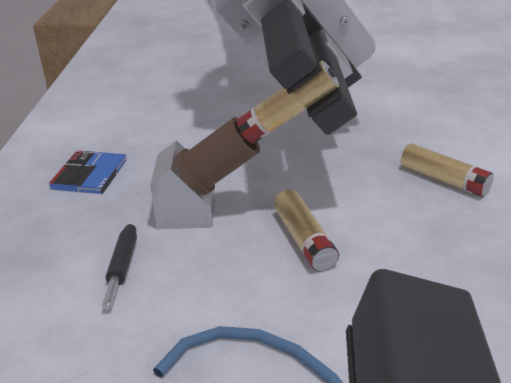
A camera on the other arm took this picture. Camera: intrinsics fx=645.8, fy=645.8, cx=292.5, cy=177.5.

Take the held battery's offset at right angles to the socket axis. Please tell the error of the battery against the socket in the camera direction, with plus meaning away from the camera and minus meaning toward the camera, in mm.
-2.6 mm

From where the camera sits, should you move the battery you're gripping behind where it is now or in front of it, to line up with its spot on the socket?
Behind

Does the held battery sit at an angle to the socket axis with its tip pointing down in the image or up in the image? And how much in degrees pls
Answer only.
1° up

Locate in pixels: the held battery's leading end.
(245, 131)

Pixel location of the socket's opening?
(246, 135)

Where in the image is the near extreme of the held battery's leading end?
(241, 134)

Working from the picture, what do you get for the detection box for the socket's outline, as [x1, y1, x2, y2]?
[235, 121, 256, 149]

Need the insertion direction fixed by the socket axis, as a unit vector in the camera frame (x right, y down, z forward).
[-0.79, 0.53, 0.30]

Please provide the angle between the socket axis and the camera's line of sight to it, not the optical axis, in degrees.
71

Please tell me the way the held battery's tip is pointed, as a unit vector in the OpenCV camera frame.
[-0.80, 0.50, 0.33]

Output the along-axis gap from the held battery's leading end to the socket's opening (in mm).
1.9

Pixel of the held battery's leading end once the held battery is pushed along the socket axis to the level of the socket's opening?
(242, 133)
